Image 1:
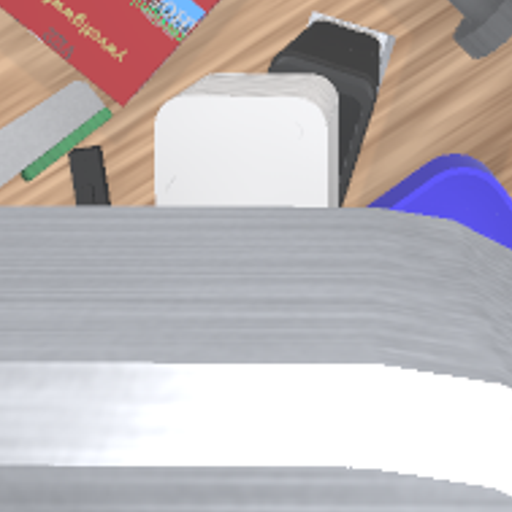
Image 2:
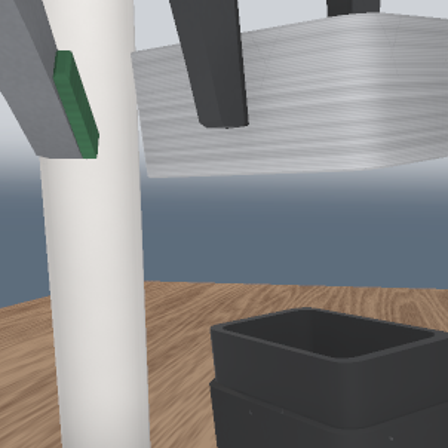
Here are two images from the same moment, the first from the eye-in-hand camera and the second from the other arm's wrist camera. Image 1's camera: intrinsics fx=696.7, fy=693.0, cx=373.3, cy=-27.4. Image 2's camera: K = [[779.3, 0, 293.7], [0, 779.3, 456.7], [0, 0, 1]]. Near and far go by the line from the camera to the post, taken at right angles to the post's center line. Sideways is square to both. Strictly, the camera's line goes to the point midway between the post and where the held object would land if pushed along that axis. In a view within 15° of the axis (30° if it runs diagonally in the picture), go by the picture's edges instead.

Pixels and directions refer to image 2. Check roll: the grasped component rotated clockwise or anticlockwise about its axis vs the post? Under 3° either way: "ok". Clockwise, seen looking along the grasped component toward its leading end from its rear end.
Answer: anticlockwise

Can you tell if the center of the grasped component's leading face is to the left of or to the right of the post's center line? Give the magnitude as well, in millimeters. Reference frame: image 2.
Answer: left, 3.0 mm

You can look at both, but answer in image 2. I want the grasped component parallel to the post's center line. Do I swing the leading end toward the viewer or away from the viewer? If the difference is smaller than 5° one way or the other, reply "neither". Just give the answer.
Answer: neither

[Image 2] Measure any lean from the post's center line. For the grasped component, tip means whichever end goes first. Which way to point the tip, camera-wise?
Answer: Toward the camera.
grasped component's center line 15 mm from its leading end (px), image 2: (285, 67)
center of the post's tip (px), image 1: (293, 168)
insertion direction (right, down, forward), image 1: [0.02, -0.02, 1.00]
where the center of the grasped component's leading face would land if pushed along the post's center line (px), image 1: (286, 157)

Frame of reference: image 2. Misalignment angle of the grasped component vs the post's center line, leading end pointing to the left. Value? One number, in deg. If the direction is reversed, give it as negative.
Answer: 0.1
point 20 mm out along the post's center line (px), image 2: (314, 215)
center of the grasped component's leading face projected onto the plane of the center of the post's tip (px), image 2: (305, 331)
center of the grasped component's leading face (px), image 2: (292, 167)
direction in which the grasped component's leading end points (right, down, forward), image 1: [0.04, -0.04, 1.00]
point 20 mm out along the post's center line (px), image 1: (280, 199)
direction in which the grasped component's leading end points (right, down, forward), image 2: [0.08, 0.92, 0.39]
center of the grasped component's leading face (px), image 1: (265, 200)
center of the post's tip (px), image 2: (321, 330)
